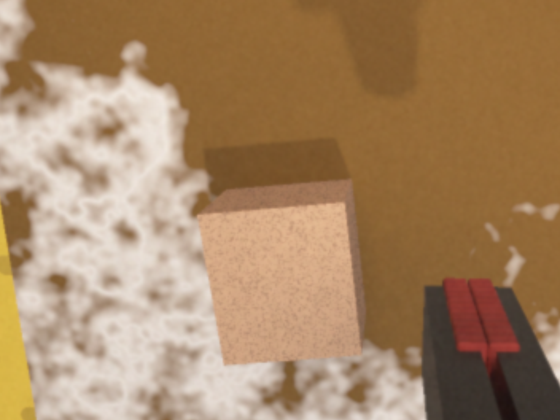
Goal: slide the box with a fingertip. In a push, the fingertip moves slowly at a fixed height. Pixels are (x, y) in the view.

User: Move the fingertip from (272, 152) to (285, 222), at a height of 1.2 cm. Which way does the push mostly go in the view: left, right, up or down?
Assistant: down

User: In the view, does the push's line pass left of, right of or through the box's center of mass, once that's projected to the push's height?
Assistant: Through it

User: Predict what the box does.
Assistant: It slides along with almost no turn.
